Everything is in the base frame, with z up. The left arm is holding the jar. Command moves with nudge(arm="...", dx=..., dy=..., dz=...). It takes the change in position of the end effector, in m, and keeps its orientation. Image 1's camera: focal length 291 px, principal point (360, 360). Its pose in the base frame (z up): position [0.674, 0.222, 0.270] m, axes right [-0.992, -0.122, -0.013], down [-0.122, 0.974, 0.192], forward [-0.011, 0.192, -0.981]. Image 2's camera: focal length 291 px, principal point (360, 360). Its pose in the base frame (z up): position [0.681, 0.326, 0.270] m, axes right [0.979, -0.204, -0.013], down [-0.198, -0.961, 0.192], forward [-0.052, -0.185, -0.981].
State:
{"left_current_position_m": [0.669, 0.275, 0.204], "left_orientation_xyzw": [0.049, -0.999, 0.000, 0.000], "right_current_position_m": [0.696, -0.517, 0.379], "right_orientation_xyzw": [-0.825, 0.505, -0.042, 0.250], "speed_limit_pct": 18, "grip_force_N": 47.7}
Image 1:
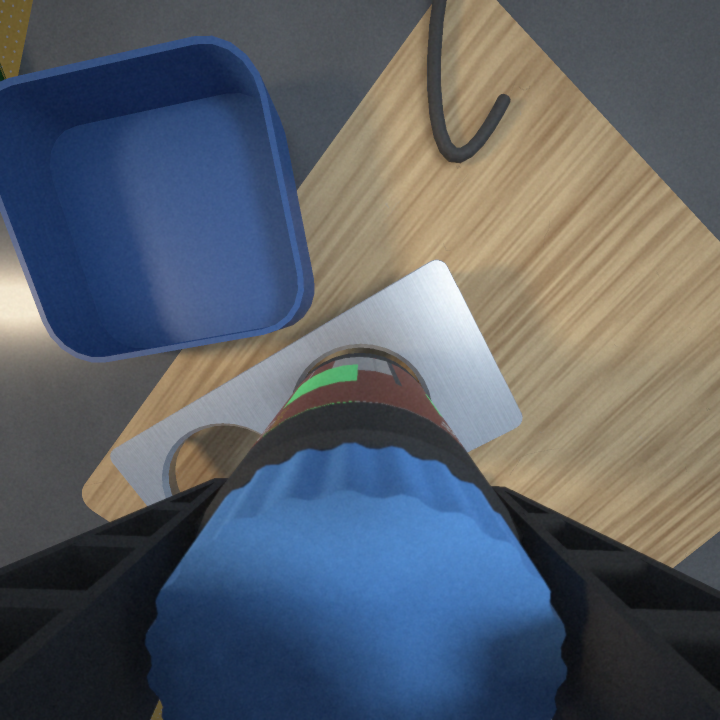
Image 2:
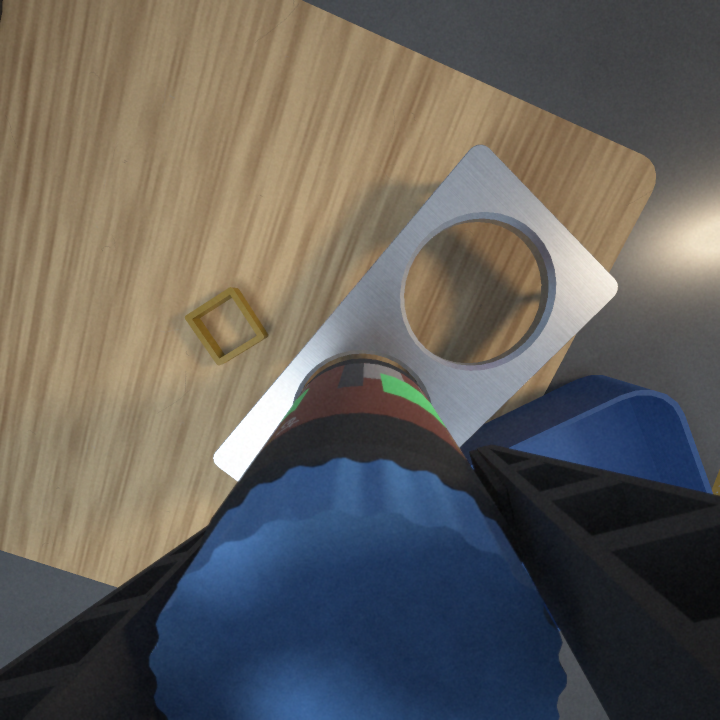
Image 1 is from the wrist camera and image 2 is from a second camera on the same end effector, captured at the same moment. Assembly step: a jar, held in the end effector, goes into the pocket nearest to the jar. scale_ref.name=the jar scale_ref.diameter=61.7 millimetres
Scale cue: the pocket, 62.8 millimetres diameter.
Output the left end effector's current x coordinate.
0.669
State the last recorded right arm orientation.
[-0.825, 0.505, -0.042, 0.250]
